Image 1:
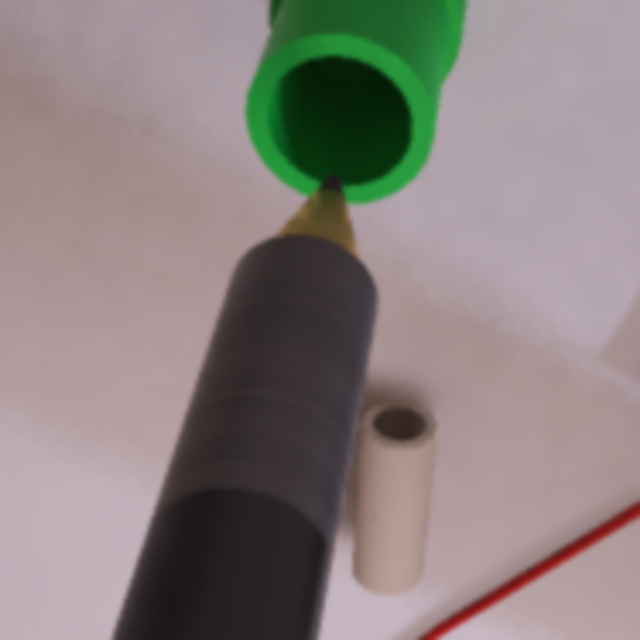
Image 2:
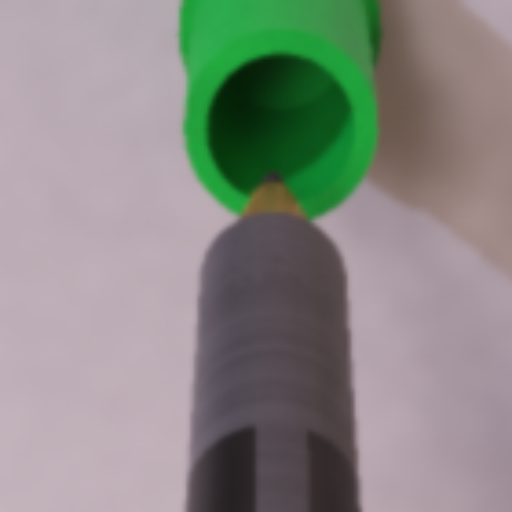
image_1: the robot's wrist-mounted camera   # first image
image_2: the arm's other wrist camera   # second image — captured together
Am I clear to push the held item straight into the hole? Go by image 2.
Yes. It's lined up and straight, so slide it straight in.
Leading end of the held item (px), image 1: [334, 180]
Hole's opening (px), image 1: [340, 122]
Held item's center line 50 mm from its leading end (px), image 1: [274, 415]
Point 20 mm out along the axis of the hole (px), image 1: [321, 194]
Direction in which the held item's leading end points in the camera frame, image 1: [-0.01, -0.60, 0.80]
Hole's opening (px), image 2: [280, 131]
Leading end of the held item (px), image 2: [273, 177]
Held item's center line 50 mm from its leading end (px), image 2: [273, 384]
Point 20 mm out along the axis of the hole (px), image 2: [280, 199]
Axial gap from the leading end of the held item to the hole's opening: 15 mm
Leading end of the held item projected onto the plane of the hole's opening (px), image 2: [273, 127]
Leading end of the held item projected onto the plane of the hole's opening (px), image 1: [348, 126]

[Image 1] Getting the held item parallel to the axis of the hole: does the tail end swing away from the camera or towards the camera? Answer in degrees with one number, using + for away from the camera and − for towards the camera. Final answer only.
0
